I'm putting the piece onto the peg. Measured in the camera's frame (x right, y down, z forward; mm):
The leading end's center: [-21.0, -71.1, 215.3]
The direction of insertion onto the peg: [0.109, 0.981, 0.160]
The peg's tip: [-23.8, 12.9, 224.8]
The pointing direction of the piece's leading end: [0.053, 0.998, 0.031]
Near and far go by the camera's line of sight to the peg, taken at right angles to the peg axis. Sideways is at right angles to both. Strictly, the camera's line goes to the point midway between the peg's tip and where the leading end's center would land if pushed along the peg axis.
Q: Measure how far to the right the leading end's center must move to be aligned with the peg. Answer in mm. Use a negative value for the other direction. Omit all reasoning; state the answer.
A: -12
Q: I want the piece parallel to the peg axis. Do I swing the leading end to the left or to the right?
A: right
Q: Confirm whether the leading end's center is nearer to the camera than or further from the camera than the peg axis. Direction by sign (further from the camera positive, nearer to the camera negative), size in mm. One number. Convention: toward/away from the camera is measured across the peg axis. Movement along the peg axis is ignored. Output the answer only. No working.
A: +3
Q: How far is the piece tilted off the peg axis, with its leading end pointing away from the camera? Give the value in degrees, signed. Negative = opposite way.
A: -7
